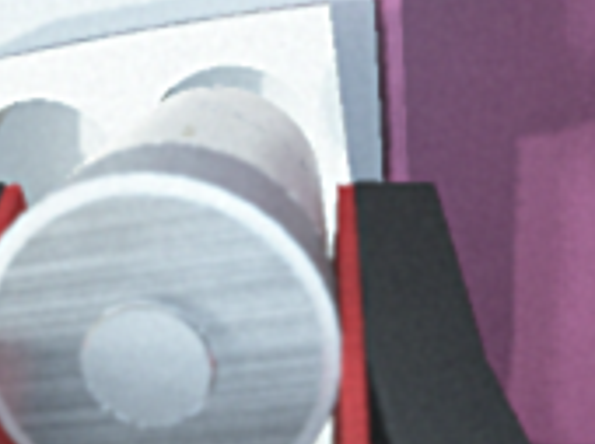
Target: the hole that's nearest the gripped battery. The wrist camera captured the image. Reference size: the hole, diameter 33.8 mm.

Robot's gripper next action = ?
It's lined up and straight, so guide it straight in.
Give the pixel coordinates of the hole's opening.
(231, 152)
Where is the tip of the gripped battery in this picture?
(217, 189)
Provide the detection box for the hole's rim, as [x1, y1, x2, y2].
[143, 64, 320, 236]
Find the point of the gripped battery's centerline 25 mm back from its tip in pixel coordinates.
(198, 236)
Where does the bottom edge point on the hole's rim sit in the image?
(233, 236)
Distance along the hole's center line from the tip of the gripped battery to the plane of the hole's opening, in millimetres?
Unclear when looking along the axis: probably 19 to 35 mm. A look from the side would settle it.
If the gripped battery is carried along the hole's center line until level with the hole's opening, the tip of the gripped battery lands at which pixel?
(229, 152)
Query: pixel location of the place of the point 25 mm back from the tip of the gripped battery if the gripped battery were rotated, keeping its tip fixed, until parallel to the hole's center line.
(200, 241)
